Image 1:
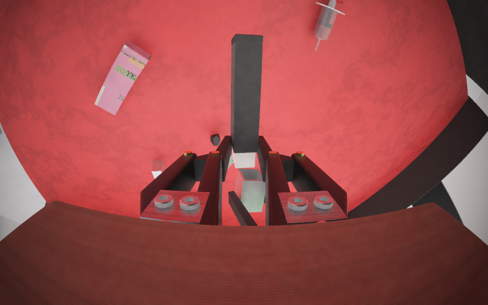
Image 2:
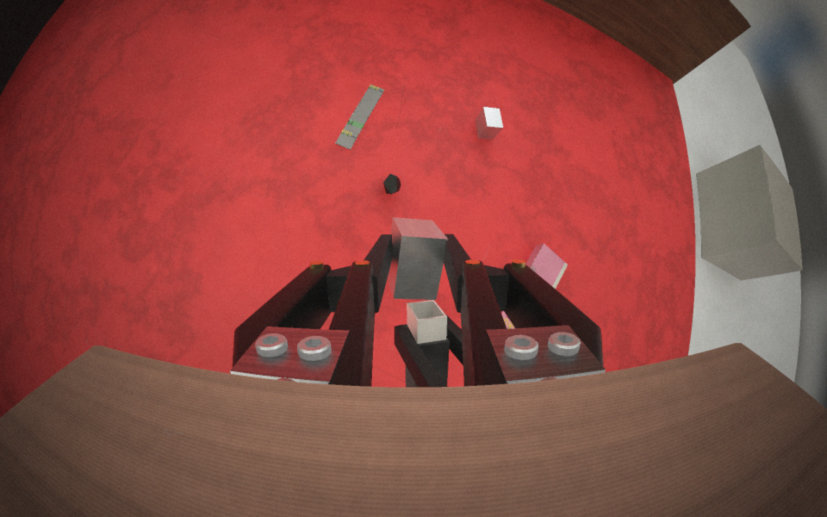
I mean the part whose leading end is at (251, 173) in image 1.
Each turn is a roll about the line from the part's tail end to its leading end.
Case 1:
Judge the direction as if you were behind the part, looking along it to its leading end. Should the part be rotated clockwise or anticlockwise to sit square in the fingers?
Clockwise

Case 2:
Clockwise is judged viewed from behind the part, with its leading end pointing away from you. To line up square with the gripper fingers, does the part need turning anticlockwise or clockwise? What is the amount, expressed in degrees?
12° clockwise

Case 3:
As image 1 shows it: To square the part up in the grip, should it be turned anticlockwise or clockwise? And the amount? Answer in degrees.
12° anticlockwise
